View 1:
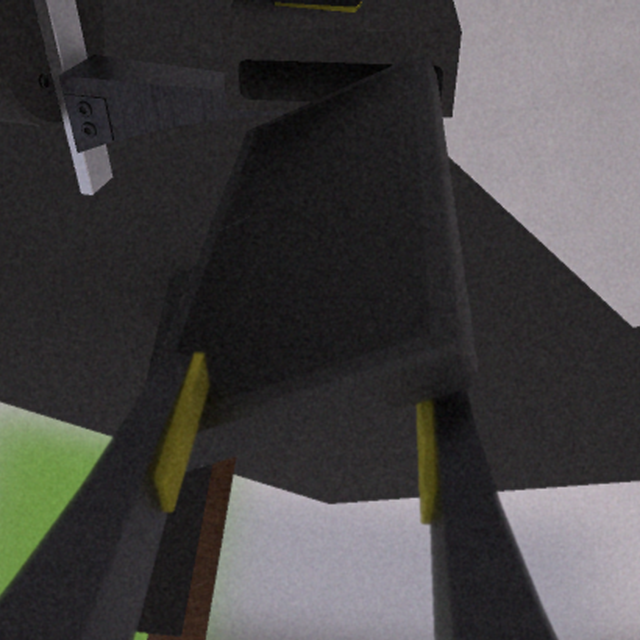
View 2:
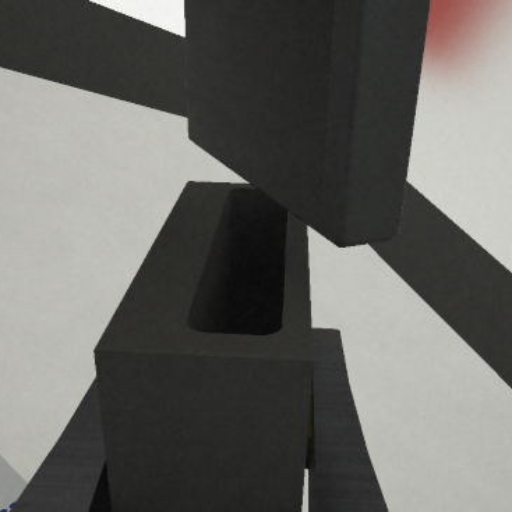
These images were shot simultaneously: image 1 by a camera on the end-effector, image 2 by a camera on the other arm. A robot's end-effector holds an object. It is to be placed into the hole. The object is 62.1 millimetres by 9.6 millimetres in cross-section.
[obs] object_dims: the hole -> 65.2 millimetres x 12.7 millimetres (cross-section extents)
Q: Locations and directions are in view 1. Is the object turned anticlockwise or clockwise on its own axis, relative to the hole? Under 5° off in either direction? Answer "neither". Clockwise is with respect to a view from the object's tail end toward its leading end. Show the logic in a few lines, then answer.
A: Across its leading end, its midline runs from (255, 142) to (429, 66)
Matched to the hole, that would run from (242, 102) to (435, 109)
So it's rolled about 26° anticlockwise
Answer: anticlockwise
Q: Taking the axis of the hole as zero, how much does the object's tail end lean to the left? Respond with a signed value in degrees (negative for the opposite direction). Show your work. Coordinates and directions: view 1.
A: Leading end at (338, 105)
50 mm back along its center line: (327, 178)
If it were straight, that would be at (328, 178)
The difference has a component of 1.1 px to the left
At about 3.88 px/mm, that's 1.1 / 3.88 = 0.3 mm
Its tail end leans asin(0.3 / 50) = 0° that way
Answer: 0
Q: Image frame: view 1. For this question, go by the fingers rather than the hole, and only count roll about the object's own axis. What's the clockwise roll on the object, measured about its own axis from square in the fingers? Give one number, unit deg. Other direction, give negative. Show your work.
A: Across its leading end, its midline runs from (255, 142) to (429, 66)
Square in the fingers, that would run from (242, 102) to (435, 109)
So it's rolled about 26° anticlockwise
Answer: -26
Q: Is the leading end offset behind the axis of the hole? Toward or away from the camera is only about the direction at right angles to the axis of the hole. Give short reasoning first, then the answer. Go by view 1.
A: View 1: leading end at (338, 105), hole at (340, 83)
View 2: leading end at (270, 181), hole at (249, 242)
Let g be the gap along the axis, d the offset away from view 1's camera, and s the offset to the right in view 1
s ≈ 0.5 mm
In view 1 it looks 6.6 mm out along the axis: 0.33 g + 0.94 d = 6.6
In view 2 it looks 10.0 mm out along the axis: 0.93 g - 0.07 d + 0.35 s = 10.0
Solving: g = 10.8 mm, d = 3.2 mm
Answer: yes
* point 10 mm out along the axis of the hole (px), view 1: (338, 94)
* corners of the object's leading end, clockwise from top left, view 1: (249, 132), (424, 54), (433, 77), (260, 152)
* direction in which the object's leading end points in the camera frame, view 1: [0.04, -0.65, 0.76]
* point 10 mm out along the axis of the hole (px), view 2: (250, 185)
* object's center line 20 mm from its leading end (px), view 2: (274, 48)
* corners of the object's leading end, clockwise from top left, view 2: (193, 142), (228, 140), (391, 240), (339, 248)
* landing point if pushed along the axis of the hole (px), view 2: (268, 243)
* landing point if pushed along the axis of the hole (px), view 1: (340, 93)
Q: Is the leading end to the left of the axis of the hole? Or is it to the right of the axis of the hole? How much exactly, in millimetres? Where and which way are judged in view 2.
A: right, 3.3 mm
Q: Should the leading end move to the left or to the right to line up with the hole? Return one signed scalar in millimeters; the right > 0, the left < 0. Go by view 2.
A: -3.3
